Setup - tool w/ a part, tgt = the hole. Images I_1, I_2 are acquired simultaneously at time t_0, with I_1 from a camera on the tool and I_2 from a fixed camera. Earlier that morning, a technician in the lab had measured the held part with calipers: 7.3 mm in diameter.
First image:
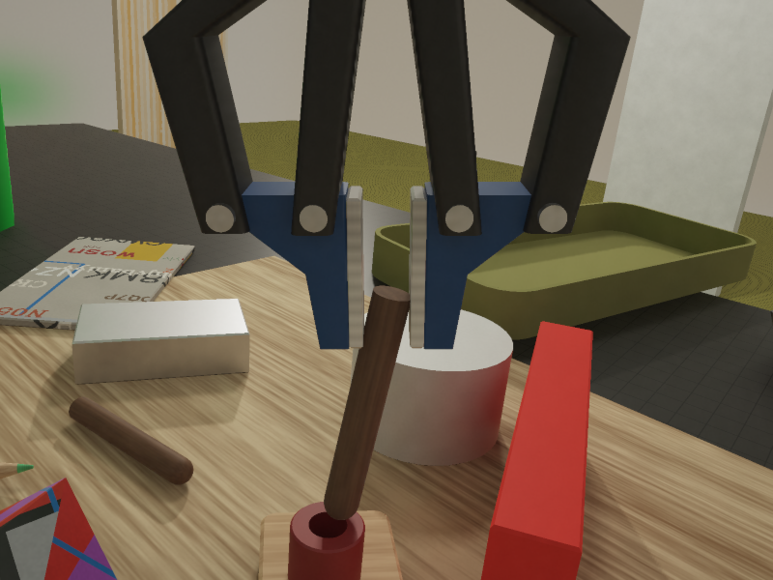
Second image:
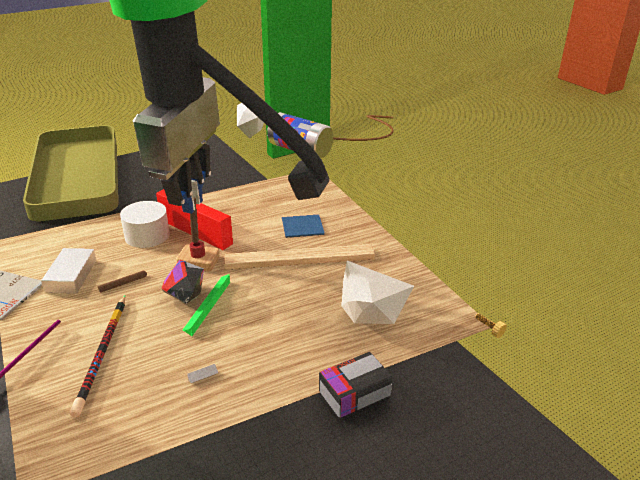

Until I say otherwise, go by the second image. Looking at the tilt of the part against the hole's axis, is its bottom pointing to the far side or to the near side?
Near side

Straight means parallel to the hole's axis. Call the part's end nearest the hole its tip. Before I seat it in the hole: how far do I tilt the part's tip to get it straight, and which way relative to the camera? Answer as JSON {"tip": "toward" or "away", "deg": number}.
{"tip": "away", "deg": 8}

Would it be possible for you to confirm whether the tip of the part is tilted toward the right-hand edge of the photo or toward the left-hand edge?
It is tilted toward the left-hand edge.

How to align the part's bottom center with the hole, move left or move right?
Right

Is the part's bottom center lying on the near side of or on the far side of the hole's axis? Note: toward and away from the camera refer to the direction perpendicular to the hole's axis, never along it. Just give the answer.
Far side

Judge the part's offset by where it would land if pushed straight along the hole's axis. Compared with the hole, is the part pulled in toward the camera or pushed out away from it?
Pushed out

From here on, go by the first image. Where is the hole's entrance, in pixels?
(327,524)

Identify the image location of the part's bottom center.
(338,515)

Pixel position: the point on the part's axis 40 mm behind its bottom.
(381,338)

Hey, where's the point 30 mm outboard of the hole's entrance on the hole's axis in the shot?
(337,392)

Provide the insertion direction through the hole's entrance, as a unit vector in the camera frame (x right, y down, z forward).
[-0.09, 0.93, 0.35]

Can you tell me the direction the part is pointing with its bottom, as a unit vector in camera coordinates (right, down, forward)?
[-0.22, 0.92, 0.31]

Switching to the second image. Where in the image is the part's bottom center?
(195,242)

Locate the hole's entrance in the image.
(196,244)

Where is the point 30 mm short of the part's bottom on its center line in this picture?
(193,216)

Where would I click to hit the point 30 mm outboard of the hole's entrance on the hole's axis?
(193,219)

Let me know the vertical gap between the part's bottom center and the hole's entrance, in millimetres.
0.3 mm

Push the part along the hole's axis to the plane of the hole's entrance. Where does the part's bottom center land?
(195,242)

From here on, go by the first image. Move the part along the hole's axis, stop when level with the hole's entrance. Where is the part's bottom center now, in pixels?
(338,516)

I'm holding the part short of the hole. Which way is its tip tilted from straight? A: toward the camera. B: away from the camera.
A

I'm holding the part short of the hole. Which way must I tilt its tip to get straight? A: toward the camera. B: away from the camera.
B
